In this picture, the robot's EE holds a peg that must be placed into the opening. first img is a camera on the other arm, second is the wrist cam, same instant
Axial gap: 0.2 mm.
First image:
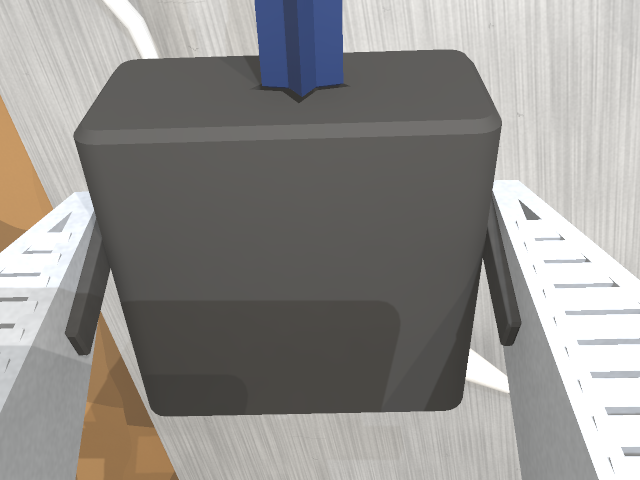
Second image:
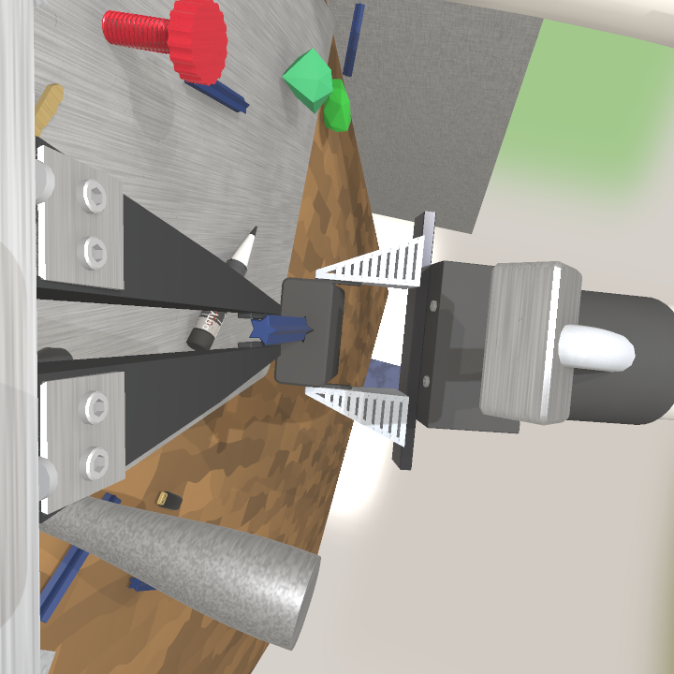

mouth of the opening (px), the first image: [300, 81]
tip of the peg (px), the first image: [303, 81]
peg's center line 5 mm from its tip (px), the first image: [300, 41]
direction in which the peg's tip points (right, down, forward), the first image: [0.03, 0.81, 0.59]
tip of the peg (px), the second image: [301, 328]
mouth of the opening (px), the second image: [300, 329]
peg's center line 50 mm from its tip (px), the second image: [272, 329]
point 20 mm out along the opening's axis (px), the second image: [290, 329]
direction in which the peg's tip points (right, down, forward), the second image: [0.13, -0.02, 0.99]
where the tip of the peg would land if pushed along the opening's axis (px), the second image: [301, 328]
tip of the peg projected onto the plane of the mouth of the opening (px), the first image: [303, 82]
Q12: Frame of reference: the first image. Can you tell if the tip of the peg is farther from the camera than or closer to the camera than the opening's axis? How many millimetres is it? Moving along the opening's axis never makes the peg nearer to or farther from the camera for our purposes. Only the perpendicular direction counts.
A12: closer, 0.5 mm
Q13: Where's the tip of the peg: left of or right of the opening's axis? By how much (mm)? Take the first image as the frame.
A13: right, 0.3 mm
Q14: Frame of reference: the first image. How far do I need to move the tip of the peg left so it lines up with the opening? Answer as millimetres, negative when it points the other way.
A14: 0.3
